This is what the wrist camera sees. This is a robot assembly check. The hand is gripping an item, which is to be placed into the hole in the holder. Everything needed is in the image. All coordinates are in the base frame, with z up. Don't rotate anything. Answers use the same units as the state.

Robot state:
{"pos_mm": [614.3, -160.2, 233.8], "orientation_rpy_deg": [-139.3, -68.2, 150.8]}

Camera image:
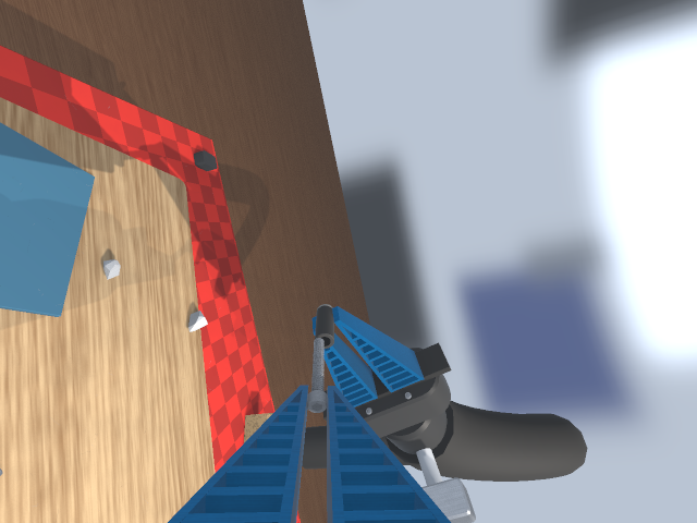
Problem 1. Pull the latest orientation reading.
[-139.3, -68.2, 150.8]
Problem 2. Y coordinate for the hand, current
-160.2 mm
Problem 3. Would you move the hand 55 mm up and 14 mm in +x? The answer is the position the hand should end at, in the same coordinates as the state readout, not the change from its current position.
[628.3, -160.2, 288.8]
